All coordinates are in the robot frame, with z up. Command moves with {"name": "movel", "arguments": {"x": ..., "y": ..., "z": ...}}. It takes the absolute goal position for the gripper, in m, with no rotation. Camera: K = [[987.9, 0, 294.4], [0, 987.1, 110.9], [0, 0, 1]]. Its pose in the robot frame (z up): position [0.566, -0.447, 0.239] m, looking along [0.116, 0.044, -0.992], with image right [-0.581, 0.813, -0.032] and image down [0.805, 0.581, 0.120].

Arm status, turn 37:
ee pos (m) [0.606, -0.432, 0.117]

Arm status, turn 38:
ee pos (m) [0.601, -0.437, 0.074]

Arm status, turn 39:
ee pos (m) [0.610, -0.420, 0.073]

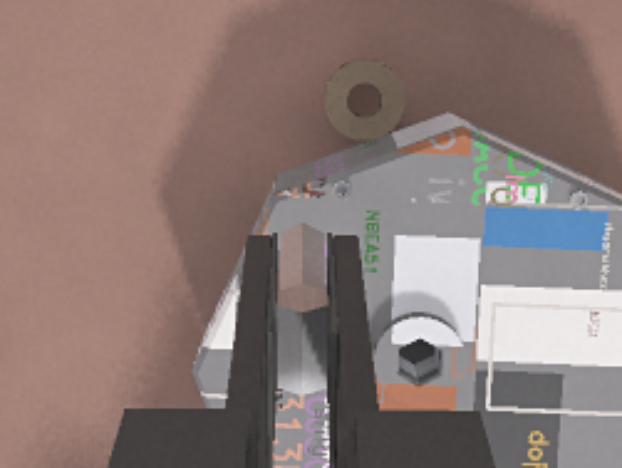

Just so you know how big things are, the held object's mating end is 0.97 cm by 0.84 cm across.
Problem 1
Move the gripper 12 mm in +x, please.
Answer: {"name": "movel", "arguments": {"x": 0.622, "y": -0.420, "z": 0.073}}
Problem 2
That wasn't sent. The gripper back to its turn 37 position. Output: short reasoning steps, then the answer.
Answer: Now at [0.610, -0.420, 0.073]
Move by [-0.004, -0.012, 0.044]
x: 0.610 - 0.004 = 0.606
y: -0.420 - 0.012 = -0.432
z: 0.073 + 0.044 = 0.117
=> {"name": "movel", "arguments": {"x": 0.606, "y": -0.432, "z": 0.117}}
